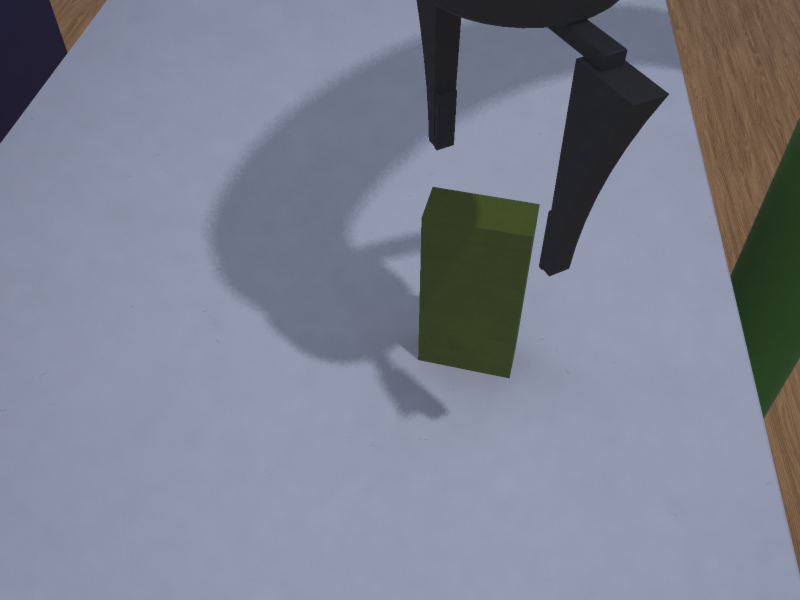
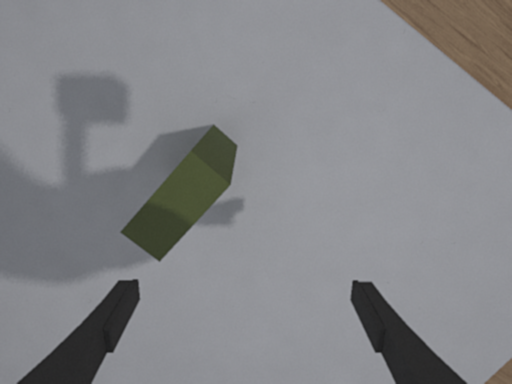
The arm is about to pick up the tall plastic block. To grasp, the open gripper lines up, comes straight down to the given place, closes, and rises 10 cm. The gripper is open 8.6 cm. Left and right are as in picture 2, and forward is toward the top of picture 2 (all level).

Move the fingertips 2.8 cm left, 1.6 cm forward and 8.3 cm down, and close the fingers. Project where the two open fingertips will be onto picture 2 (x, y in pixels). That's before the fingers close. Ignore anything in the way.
(131, 191) and (270, 192)

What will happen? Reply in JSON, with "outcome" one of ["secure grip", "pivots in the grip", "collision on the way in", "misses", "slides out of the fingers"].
{"outcome": "secure grip"}
